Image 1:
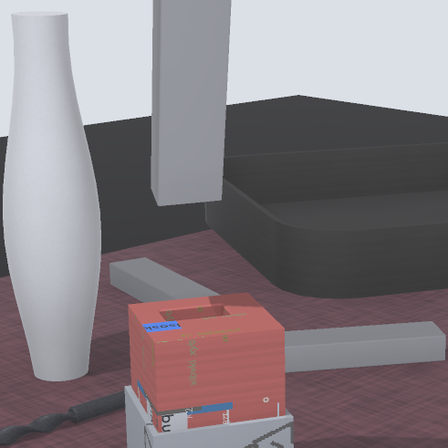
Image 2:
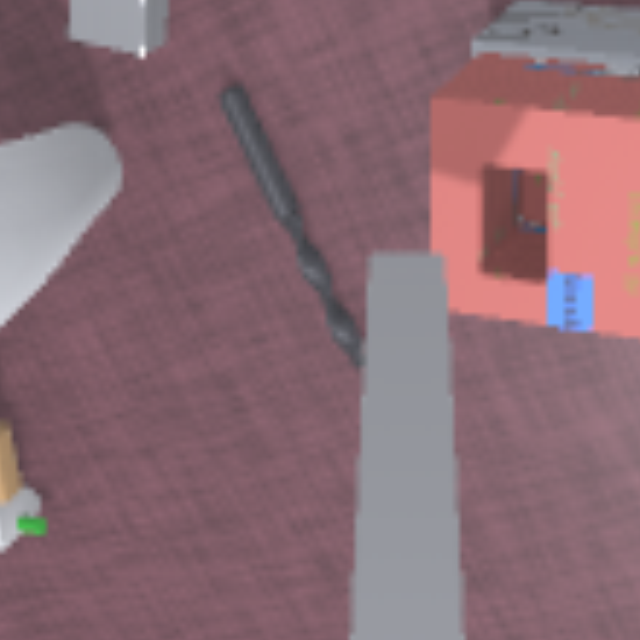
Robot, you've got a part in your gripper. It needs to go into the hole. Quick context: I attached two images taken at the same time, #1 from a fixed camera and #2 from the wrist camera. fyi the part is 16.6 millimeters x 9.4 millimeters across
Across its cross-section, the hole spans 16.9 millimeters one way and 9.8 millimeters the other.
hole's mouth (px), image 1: x=195, y=312
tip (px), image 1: x=186, y=193
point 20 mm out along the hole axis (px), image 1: x=193, y=237
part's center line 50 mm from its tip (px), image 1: x=191, y=12
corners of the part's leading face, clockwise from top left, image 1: x=150, y=186, x=213, y=181, x=222, y=200, x=157, y=206
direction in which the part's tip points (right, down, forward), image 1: [-0.10, 0.81, 0.58]
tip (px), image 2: x=407, y=313
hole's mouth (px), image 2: x=513, y=225
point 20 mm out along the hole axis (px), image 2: x=470, y=282
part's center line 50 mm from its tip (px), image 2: x=407, y=555
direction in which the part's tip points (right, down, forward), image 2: [0.00, -0.39, 0.92]
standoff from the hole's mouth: 30.5 mm
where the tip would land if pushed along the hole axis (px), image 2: x=480, y=222
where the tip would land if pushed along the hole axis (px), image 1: x=189, y=306
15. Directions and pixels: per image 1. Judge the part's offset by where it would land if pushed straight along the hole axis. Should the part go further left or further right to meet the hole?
right
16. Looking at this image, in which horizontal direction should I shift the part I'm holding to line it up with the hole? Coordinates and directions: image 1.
To the right.
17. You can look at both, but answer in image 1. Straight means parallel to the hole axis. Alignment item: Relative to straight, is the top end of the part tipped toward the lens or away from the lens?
The top end is tipped 20° toward the lens.
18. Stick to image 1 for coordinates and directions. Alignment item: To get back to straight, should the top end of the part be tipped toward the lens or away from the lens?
The top end should be tipped 20° away from the lens.
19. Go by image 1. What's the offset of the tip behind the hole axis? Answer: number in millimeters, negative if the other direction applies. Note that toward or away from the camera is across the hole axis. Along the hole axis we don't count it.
4.7
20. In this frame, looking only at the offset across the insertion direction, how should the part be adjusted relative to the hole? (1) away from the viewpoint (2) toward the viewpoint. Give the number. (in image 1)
2
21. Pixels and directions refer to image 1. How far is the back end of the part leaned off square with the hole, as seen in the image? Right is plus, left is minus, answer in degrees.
3°
